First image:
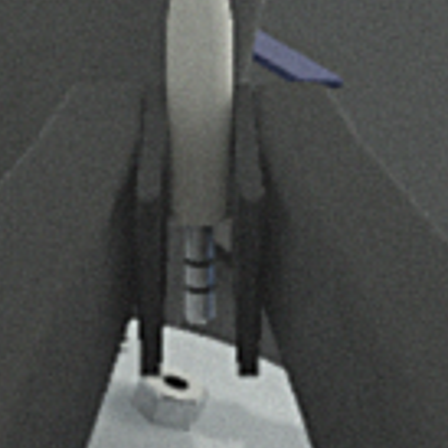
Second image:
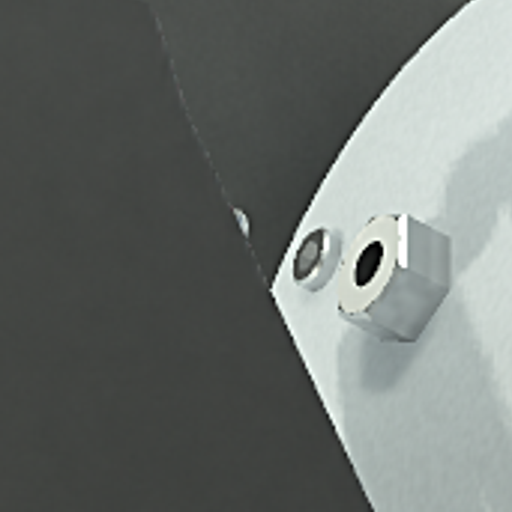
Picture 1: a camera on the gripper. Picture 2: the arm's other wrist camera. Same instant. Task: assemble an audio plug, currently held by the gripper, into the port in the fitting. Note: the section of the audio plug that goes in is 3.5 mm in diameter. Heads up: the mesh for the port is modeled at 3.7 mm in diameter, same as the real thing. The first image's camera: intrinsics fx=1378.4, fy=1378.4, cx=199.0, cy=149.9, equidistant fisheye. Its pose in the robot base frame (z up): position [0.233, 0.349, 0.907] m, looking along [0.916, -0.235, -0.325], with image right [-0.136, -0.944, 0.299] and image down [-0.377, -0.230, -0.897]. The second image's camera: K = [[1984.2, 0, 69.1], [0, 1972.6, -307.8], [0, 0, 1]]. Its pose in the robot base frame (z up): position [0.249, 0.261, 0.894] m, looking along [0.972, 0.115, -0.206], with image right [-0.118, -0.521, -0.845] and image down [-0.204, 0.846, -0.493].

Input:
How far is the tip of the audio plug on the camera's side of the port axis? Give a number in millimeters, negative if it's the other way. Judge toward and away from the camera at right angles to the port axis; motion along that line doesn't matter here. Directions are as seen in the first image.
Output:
4.6
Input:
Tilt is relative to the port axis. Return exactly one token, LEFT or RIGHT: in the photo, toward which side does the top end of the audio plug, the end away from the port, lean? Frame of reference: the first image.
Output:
LEFT
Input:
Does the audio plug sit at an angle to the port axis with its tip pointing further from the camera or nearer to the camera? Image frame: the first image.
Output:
further
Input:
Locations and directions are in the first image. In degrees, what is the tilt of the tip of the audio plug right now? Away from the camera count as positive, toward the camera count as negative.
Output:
+3°
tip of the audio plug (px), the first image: [199, 319]
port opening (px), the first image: [175, 382]
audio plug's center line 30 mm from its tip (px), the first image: [199, 84]
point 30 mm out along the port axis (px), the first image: [248, 174]
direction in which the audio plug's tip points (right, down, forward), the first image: [0.00, 0.94, 0.35]
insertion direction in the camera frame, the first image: [-0.30, 0.90, 0.32]
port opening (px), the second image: [368, 263]
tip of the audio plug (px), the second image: [242, 235]
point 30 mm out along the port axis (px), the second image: [31, 85]
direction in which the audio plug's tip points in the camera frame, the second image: [0.97, 0.23, 0.13]
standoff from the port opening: 11.9 mm
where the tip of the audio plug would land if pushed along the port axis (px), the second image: [376, 305]
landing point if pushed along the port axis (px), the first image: [171, 399]
